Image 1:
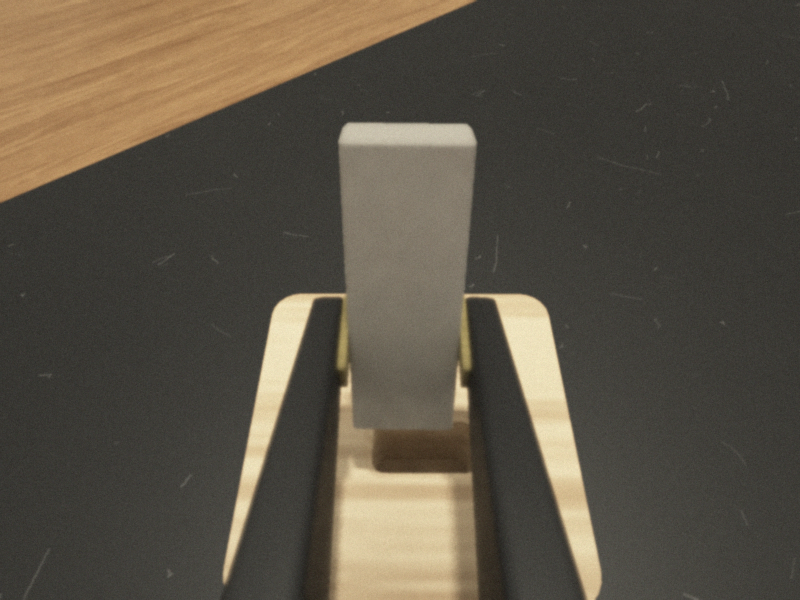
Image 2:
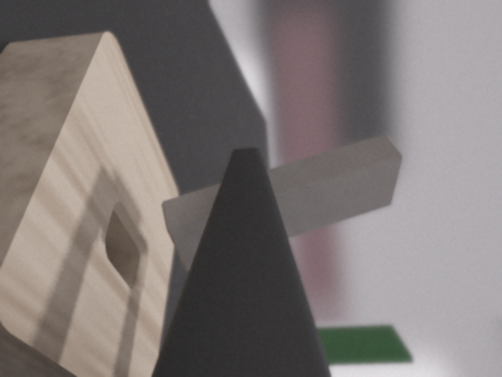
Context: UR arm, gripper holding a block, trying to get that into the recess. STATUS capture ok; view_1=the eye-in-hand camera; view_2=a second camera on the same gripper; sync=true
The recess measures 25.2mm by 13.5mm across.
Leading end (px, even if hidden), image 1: [402, 415]
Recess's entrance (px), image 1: [424, 443]
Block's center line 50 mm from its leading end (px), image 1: [406, 205]
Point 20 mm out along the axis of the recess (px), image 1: [426, 401]
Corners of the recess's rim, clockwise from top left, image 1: [373, 417], [474, 417], [478, 470], [370, 469]
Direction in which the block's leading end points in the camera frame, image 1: [-0.01, 0.84, 0.55]
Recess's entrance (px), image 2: [129, 250]
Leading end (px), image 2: [173, 238]
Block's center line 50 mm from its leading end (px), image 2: [347, 183]
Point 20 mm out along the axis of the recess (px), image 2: [199, 246]
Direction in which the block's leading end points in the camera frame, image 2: [-0.95, 0.29, -0.11]
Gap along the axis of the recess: 14 mm
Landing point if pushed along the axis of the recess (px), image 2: [122, 241]
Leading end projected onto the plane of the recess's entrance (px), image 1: [402, 443]

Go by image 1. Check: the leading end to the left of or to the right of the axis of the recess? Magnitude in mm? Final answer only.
Left, 5 mm

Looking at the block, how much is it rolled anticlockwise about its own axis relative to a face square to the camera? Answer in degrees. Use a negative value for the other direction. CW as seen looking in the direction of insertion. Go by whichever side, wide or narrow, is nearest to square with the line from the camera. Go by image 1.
1

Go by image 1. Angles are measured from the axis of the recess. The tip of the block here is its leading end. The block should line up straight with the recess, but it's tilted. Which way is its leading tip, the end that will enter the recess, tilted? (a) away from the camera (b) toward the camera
b

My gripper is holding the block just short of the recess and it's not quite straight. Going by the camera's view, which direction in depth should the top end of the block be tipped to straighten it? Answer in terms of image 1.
Toward the camera
